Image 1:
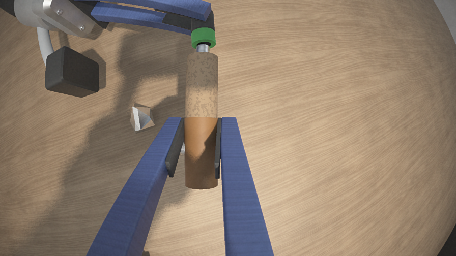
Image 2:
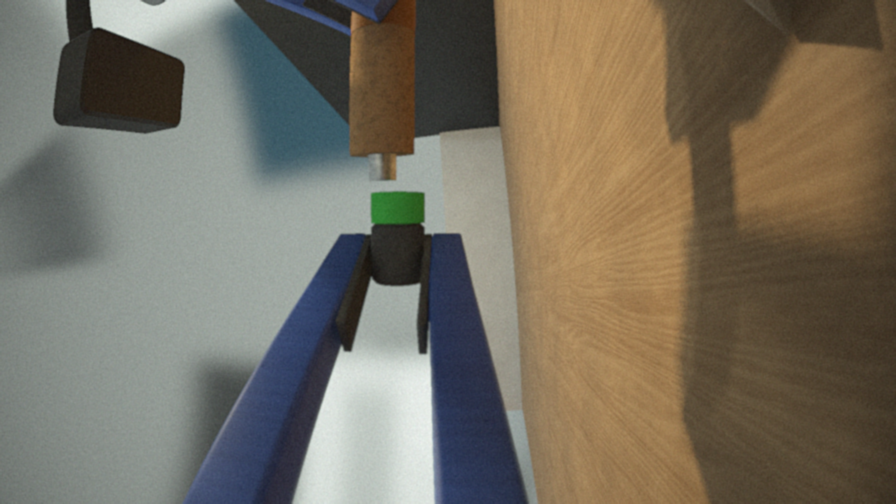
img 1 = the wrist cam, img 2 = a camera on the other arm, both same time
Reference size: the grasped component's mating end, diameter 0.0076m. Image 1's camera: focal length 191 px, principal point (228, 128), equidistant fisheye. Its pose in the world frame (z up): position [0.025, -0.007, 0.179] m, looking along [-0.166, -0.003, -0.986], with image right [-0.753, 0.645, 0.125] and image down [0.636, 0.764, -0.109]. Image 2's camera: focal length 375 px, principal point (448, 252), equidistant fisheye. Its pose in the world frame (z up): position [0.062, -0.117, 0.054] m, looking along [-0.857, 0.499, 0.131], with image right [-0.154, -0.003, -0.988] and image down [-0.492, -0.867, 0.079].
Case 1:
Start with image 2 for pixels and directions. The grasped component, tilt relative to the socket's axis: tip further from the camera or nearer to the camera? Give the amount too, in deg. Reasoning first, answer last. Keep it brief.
Tip at (382, 180)
30 mm back along its center line: (382, 72)
If it were straight, that would be at (385, 75)
The difference has a component of 3.4 px nearer to the camera
At about 1.31 px/mm, that's 3.4 / 1.31 = 2.6 mm
Its rear end leans asin(2.6 / 30) = 5° that way, so its tip points further from the camera
Final answer: 5 degrees further
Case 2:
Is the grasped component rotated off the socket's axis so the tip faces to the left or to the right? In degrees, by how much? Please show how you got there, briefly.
Tip at (382, 180)
30 mm back along its center line: (382, 72)
If it were straight, that would be at (385, 75)
The difference has a component of 2.7 px to the left
At about 3.63 px/mm, that's 2.7 / 3.63 = 0.7 mm
Its rear end leans asin(0.7 / 30) = 1° that way, so its tip points to the right
Final answer: 1 degree right
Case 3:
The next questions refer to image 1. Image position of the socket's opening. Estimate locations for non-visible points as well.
(203, 44)
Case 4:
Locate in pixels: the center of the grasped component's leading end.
(203, 46)
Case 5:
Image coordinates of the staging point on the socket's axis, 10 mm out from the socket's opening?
(204, 59)
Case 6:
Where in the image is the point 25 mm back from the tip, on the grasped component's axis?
(201, 88)
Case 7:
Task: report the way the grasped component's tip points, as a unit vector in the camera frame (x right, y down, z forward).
[0.00, -1.00, 0.02]
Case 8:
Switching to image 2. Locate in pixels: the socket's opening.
(397, 193)
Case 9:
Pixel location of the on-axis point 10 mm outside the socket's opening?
(398, 156)
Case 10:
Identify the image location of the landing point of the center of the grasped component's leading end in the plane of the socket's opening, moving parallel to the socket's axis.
(382, 193)
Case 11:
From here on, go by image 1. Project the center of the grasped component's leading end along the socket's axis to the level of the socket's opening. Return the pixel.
(202, 41)
